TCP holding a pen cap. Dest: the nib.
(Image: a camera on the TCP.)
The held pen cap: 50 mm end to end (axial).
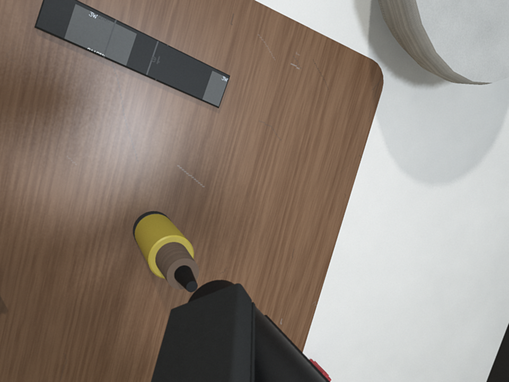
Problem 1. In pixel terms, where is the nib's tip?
[191, 286]

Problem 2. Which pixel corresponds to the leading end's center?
[214, 308]

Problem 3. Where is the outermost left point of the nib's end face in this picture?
[186, 287]

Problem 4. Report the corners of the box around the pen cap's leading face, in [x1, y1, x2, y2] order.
[184, 279, 242, 336]

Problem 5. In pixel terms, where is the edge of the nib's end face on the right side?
[197, 285]

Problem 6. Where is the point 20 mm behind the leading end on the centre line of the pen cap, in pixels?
[243, 347]

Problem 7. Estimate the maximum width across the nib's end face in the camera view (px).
12

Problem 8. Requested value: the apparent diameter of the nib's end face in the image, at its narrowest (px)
10

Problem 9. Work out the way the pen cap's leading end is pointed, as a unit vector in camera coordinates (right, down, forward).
[-0.43, -0.21, 0.88]

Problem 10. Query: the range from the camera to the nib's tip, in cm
13.5 cm

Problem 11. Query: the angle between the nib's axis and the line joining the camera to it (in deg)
30

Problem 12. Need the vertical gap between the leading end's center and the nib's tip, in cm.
2.28

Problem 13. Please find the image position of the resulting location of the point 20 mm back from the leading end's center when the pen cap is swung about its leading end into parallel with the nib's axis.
[243, 347]

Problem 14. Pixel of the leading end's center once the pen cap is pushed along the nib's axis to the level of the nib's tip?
[191, 276]

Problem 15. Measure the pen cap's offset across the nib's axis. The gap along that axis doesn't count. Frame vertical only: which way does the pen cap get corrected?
Toward the bottom

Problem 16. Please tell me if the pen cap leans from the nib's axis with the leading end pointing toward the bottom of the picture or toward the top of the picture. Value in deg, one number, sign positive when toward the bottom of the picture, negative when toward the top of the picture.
0
